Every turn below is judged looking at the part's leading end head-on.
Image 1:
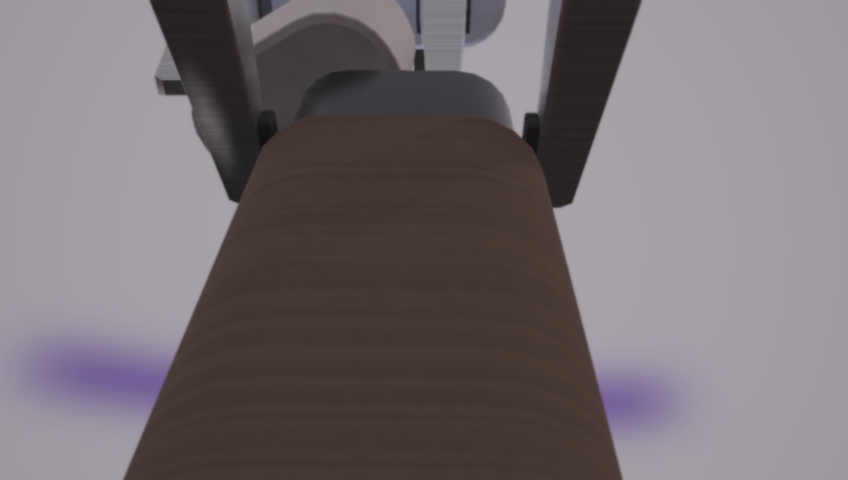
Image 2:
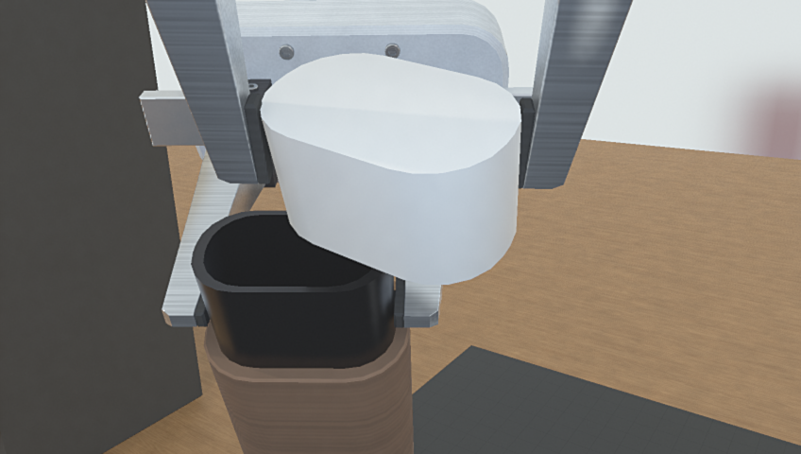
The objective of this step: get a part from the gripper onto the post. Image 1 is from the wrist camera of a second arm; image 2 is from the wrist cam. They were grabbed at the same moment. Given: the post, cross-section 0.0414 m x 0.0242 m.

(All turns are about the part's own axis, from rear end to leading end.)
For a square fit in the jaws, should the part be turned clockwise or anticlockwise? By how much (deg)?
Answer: Clockwise, 30.1 degrees

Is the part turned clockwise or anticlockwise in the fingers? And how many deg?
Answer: Anticlockwise, 30.1 degrees
